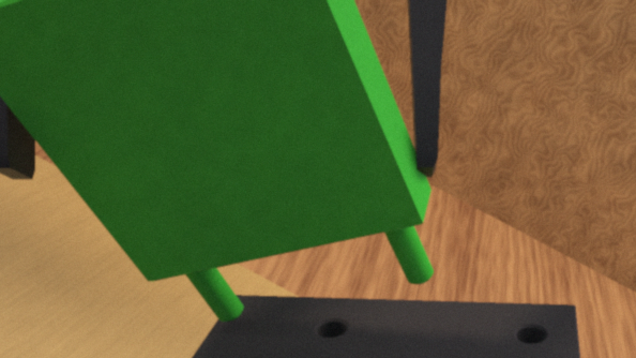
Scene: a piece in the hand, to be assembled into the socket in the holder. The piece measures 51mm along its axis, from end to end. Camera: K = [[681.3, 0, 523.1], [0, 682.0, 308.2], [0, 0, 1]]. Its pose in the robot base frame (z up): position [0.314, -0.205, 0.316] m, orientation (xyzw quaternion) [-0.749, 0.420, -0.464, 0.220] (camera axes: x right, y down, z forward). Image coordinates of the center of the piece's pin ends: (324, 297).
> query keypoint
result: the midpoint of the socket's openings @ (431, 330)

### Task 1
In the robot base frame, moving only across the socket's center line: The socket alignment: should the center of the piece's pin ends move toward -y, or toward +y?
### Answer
-y
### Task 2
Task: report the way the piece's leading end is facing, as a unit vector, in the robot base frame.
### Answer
[0.30, -0.66, -0.69]
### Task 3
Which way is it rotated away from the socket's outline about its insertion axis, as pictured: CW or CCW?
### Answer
CW
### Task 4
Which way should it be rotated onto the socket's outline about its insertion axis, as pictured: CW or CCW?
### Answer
CCW
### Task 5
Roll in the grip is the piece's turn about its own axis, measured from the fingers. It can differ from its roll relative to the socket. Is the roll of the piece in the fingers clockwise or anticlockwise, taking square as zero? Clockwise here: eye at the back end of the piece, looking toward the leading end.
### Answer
Clockwise
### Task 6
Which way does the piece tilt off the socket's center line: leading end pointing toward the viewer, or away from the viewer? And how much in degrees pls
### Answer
Away, 3°
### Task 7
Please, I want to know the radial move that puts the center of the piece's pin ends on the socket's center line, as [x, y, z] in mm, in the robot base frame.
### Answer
[4.4, -13.8, 8.0]
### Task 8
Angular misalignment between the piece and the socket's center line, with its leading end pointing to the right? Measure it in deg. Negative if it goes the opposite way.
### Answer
+18
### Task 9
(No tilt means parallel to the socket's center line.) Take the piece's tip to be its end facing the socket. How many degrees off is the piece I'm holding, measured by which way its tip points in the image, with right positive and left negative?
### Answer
18°
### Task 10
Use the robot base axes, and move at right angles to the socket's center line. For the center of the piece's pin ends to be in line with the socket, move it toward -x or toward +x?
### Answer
+x
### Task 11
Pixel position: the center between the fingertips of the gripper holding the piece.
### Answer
(229, 173)
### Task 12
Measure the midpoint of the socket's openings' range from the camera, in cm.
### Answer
11.4 cm
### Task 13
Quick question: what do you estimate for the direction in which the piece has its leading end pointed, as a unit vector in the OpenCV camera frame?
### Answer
[0.26, 0.73, 0.63]
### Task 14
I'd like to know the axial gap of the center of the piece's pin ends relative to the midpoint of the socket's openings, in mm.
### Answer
6.6 mm
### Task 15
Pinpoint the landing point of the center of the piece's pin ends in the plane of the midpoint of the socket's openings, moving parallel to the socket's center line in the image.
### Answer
(330, 331)
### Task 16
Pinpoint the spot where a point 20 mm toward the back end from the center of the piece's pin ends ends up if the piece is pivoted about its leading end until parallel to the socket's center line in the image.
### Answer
(305, 178)
